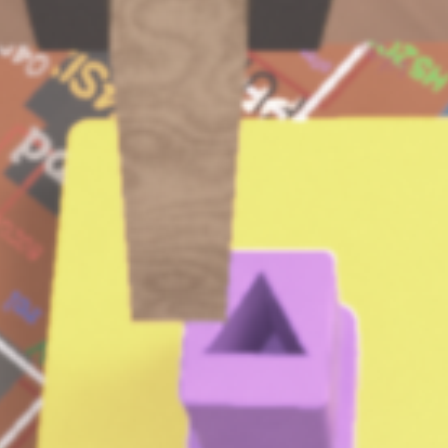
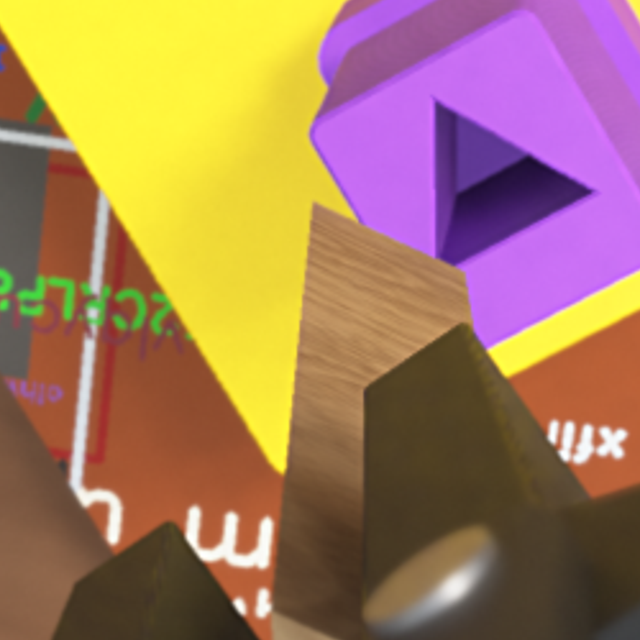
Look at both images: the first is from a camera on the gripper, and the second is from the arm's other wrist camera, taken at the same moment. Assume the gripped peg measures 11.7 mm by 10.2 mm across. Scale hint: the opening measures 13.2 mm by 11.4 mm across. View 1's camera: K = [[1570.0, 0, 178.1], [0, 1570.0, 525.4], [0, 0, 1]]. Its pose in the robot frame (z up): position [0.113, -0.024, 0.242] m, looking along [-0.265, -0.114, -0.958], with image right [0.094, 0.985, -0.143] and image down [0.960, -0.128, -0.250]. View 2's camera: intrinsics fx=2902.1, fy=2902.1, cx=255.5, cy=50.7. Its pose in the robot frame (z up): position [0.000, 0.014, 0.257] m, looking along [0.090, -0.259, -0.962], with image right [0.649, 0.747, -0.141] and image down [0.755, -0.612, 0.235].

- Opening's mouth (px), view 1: [256, 325]
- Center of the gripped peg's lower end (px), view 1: [178, 297]
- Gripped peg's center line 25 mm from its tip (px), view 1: [178, 199]
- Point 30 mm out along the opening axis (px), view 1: [230, 221]
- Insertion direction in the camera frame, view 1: [0.14, 0.25, 0.96]
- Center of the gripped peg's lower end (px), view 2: [368, 279]
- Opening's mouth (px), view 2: [487, 191]
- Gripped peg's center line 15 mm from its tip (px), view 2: [368, 329]
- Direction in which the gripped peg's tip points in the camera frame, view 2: [0.04, -0.14, 0.99]
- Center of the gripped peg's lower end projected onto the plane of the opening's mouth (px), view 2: [379, 244]
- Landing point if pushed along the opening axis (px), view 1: [187, 322]

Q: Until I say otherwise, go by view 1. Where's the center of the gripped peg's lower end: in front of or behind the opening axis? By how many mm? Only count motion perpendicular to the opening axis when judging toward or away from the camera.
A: 3.3 mm behind

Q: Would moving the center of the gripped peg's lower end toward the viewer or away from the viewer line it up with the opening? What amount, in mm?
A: 3.3 mm toward

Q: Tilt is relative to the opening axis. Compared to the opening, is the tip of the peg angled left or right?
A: Left.

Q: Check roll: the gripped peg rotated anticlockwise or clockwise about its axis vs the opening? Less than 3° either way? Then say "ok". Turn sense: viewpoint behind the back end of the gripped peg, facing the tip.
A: Anticlockwise

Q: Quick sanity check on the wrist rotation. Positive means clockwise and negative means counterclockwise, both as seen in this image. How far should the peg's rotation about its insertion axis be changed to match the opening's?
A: 4°

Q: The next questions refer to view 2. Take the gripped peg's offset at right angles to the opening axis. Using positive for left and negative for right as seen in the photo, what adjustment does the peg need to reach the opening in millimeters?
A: -6.4 mm

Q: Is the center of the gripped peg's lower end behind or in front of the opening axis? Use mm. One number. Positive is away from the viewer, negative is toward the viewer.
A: 6.1

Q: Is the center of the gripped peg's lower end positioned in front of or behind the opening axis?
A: Behind
